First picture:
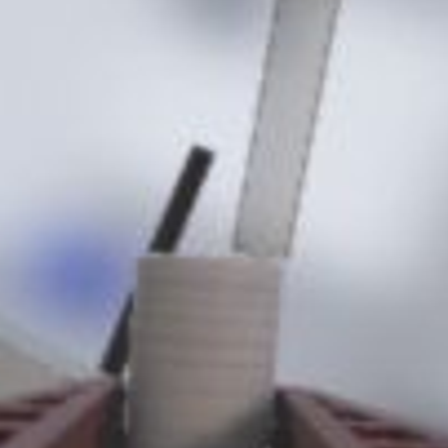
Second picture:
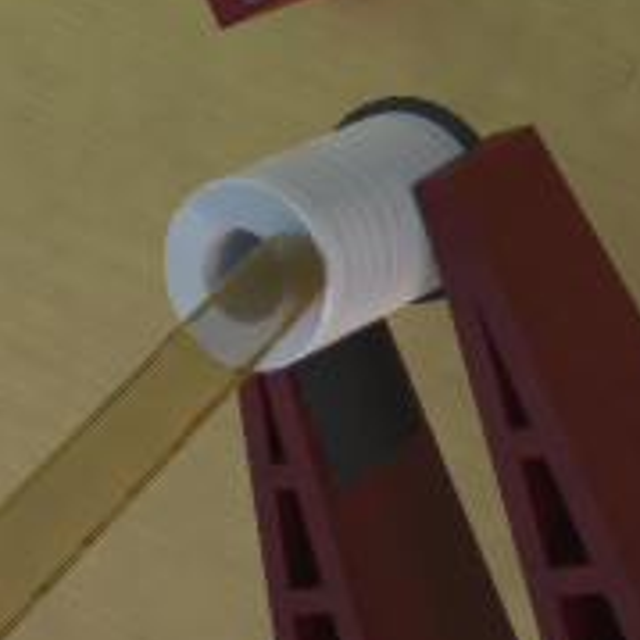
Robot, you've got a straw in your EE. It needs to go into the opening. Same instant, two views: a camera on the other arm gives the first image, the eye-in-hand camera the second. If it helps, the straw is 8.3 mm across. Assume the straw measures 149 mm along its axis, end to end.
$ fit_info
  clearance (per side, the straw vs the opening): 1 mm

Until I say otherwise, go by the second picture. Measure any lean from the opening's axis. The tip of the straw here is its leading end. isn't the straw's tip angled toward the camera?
no

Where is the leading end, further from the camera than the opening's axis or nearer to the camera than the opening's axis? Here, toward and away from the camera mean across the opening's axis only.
nearer

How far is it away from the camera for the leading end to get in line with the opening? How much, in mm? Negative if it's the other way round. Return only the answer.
7

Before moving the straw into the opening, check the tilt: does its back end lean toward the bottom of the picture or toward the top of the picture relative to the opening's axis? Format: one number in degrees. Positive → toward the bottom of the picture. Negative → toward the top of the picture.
12

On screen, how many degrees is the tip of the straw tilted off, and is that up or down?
12°, up
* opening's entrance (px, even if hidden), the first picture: (209, 258)
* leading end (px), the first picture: (259, 253)
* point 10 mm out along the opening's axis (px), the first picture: (214, 184)
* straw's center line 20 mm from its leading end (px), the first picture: (288, 103)
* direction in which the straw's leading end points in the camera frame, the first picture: [-0.15, 0.92, 0.37]
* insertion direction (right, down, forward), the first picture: [-0.06, 0.98, 0.17]
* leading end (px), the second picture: (291, 269)
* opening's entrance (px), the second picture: (243, 276)
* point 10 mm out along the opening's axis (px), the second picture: (186, 303)
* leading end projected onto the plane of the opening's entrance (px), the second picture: (297, 266)
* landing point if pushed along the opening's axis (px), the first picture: (259, 261)

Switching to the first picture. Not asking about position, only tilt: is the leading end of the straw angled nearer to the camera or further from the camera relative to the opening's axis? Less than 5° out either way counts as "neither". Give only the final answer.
further

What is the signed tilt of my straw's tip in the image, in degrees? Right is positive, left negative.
-6°

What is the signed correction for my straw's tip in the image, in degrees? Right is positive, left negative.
6°
